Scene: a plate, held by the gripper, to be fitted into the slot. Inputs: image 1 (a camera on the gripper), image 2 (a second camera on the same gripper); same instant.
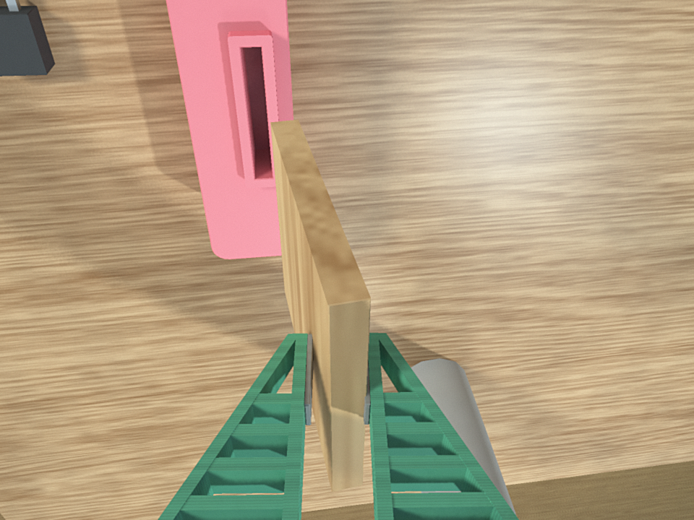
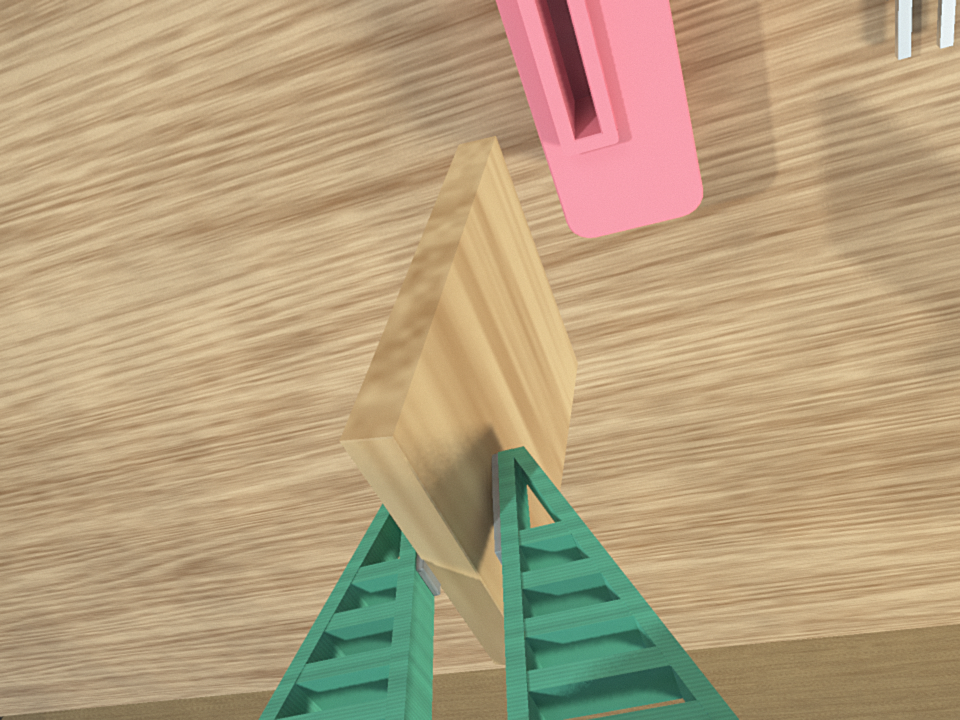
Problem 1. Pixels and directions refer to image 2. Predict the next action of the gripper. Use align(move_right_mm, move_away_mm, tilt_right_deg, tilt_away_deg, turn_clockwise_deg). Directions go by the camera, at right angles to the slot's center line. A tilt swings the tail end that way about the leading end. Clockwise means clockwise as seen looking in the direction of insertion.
align(6.0, -12.6, 6, -3, 0)
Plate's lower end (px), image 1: (290,213)
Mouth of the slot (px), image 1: (257,118)
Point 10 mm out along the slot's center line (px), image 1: (258,129)
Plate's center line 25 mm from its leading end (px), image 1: (306,269)
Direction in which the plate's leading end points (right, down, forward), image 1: [-0.24, -0.61, 0.76]
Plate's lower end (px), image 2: (524,264)
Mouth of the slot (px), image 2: (561,41)
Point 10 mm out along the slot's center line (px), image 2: (561,56)
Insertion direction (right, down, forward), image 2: [0.08, -0.67, 0.74]
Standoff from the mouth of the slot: 84.3 mm
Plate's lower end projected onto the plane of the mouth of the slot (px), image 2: (537,87)
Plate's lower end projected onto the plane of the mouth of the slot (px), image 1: (280,93)

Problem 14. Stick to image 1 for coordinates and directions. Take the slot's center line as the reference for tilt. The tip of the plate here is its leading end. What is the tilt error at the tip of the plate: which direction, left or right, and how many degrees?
Left, 6°

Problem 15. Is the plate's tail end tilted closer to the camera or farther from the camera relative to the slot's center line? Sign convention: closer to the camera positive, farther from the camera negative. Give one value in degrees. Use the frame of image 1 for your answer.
1
